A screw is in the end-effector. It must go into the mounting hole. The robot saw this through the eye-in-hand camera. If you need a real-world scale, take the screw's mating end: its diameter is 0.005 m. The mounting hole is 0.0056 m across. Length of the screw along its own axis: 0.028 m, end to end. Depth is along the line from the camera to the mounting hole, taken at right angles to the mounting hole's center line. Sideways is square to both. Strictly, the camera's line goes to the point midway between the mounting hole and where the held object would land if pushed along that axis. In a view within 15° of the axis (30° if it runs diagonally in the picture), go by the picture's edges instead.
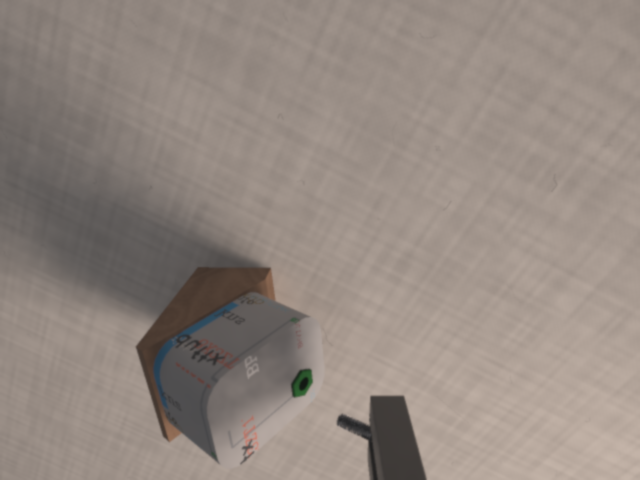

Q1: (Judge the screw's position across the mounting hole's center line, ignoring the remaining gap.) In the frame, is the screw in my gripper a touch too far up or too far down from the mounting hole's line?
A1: down
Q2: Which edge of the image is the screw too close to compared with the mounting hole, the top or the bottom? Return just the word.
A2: bottom
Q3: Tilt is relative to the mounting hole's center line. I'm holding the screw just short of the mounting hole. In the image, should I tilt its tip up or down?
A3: Up
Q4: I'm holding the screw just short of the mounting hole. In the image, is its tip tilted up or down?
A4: Down
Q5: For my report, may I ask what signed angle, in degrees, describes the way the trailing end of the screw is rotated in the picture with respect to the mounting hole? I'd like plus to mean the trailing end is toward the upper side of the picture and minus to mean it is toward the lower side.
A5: +5°
